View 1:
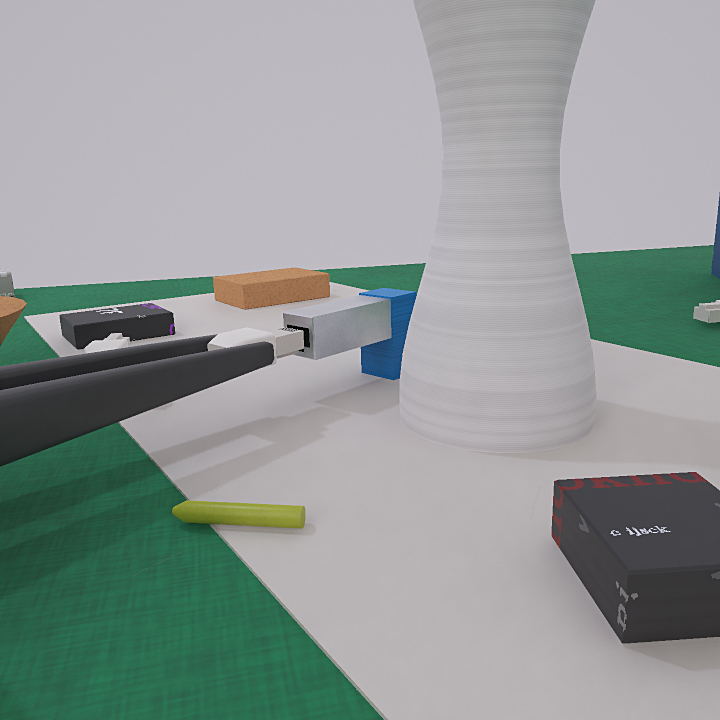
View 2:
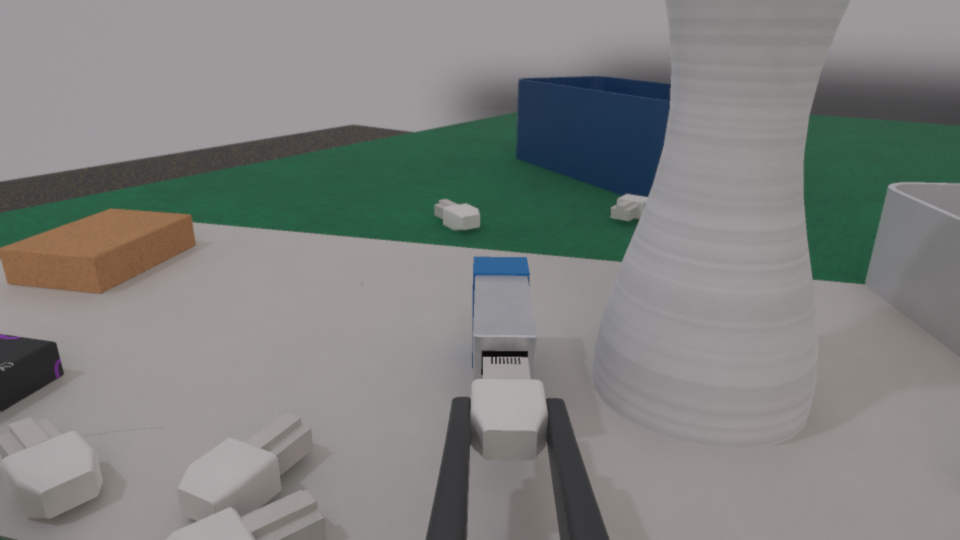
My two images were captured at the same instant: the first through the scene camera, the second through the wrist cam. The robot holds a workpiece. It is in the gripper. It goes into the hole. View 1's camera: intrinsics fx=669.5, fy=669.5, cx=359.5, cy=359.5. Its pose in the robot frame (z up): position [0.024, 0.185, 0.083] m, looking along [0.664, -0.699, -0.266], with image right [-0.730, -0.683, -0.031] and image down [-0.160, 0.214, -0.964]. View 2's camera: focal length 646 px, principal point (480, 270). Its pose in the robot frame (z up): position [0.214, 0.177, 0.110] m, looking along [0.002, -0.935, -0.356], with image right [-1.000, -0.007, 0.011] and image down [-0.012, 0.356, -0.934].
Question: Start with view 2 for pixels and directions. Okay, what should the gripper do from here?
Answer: It's lined up and straight, so guide it straight in.
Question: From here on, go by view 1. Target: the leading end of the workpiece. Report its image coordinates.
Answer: (293, 337)
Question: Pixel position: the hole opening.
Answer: (298, 335)
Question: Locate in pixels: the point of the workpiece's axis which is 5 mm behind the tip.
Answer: (283, 339)
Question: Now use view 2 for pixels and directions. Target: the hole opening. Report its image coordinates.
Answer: (504, 363)
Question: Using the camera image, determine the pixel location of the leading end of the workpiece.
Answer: (505, 367)
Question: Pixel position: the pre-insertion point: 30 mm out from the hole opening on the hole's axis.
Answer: (508, 429)
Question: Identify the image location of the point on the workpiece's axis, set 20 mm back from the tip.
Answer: (507, 410)
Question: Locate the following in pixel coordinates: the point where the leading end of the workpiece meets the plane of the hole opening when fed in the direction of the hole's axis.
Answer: (504, 363)
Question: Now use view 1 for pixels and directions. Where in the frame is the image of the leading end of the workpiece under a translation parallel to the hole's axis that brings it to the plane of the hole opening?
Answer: (298, 336)
